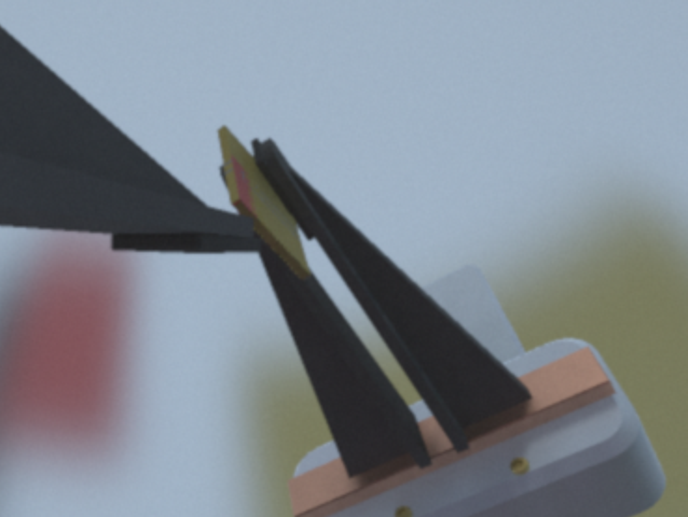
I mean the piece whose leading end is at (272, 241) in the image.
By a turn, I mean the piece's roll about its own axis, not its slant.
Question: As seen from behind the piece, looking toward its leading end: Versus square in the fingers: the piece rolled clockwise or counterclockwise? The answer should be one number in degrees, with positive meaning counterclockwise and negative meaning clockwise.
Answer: -7
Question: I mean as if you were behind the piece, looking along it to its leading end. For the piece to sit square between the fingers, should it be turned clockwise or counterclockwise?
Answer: counterclockwise
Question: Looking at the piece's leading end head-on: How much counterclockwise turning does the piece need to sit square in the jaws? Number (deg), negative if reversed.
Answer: -7
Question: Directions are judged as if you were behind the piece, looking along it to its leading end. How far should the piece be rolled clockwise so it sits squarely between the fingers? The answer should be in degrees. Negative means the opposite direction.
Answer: -7
